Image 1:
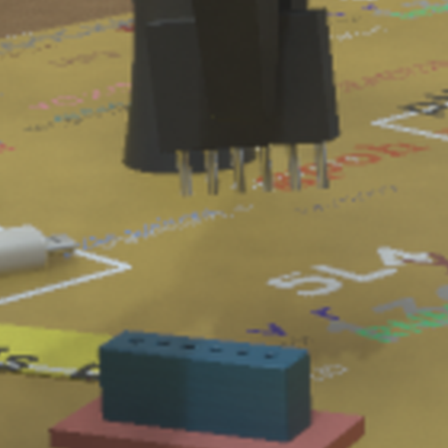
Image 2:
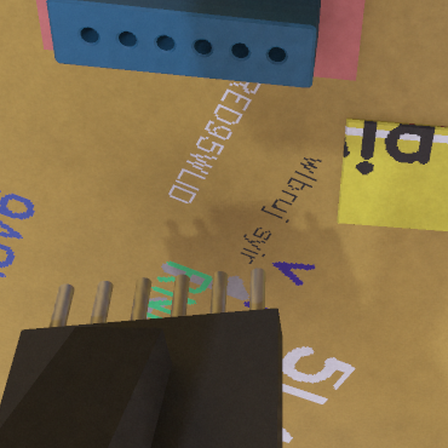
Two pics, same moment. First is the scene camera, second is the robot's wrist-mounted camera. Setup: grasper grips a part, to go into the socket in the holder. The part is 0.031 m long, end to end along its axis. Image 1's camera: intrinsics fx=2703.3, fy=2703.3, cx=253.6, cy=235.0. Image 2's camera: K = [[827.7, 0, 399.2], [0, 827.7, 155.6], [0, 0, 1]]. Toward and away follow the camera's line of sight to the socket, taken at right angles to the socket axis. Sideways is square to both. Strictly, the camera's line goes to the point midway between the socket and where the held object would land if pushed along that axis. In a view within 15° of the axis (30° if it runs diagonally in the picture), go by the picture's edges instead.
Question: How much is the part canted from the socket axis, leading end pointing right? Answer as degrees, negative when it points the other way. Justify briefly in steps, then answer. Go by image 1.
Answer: Leading end at (255, 191)
10 mm back along its center line: (248, 135)
If it were straight, that would be at (252, 136)
The difference has a component of 3.8 px left
At about 5.73 px/mm, that's 3.8 / 5.73 = 0.7 mm
Its tail end leans asin(0.7 / 10) = 4° that way, so its leading end points right
Answer: +4
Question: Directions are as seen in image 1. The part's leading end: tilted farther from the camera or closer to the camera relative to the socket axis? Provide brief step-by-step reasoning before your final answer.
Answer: If it were straight, the part would be seen about 75° from end-on
It's seen about 80° from end-on
Its tail end leans 80 - 75 = 5° farther from the camera, so its leading end points closer to the camera
Answer: Closer
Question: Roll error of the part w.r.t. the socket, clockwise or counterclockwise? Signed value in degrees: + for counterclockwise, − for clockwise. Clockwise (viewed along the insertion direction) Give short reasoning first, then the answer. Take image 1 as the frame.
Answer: Across its leading end, its midline runs from (183, 195) to (327, 187)
Matched to the socket, that would run from (187, 193) to (324, 189)
So it's rolled about 8° counterclockwise
Answer: +8
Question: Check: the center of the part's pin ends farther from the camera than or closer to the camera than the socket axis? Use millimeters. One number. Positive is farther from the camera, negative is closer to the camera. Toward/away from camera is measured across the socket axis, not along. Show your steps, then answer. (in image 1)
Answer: Image 1: leading end at (255, 191), socket at (202, 347)
Image 2: leading end at (163, 280), socket at (183, 46)
Let g be the gap along the axis, d the offset away from image 1's camera, and s the offset to the right in image 1
s ≈ 10.3 mm
In image 1 it looks 26.8 mm out along the axis: 0.95 g + 0.31 d = 26.8
In image 2 it looks 8.0 mm across the axis (right is positive): 0.71 d - 0.71 s = 8.0
Solving: g = 21.2 mm, d = 21.6 mm
Answer: +21.6
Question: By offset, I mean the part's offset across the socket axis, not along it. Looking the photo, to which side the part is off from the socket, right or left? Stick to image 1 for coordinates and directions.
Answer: Right
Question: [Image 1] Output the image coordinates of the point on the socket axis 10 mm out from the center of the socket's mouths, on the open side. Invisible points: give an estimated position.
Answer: (199, 291)
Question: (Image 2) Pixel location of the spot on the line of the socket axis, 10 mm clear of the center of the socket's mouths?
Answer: (168, 86)
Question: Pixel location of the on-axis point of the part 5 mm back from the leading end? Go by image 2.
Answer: (159, 310)
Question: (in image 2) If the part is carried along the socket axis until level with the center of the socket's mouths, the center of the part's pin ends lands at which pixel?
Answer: (192, 178)
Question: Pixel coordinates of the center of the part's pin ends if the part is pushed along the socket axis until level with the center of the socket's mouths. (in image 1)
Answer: (260, 307)
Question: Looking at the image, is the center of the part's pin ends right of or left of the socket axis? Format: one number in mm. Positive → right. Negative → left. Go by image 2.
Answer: +6.8
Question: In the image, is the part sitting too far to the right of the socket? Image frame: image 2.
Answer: Yes
